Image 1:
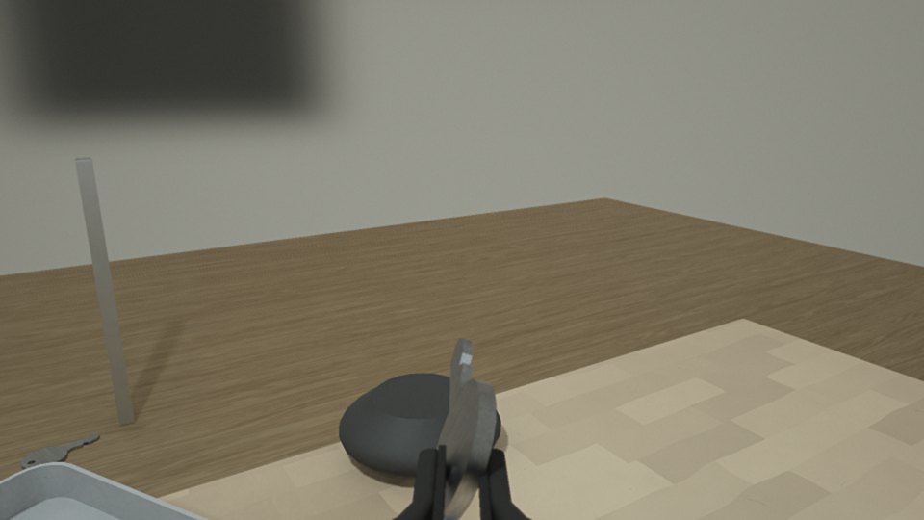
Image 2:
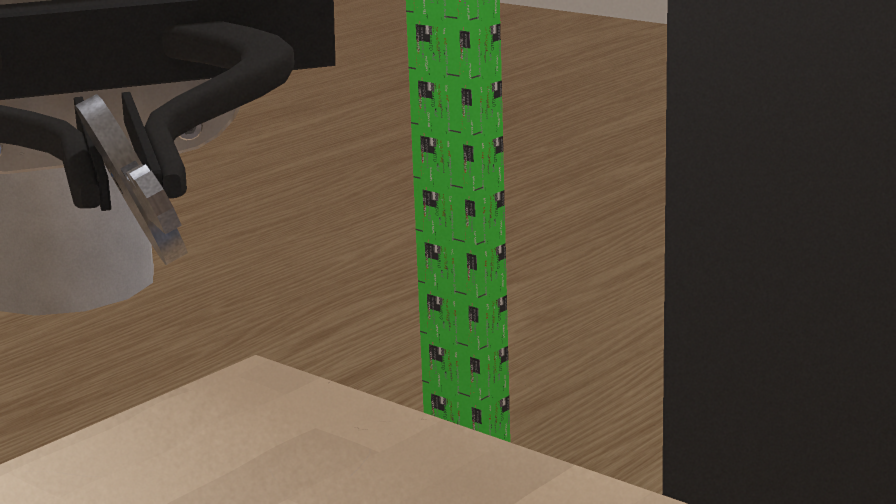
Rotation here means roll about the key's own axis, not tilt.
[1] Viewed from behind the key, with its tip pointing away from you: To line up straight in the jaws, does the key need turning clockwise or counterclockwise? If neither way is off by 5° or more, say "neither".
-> Counterclockwise

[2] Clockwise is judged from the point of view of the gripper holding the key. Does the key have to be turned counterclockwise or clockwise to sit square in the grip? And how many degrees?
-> Counterclockwise, 22°

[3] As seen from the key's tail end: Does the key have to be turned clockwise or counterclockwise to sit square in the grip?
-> Counterclockwise
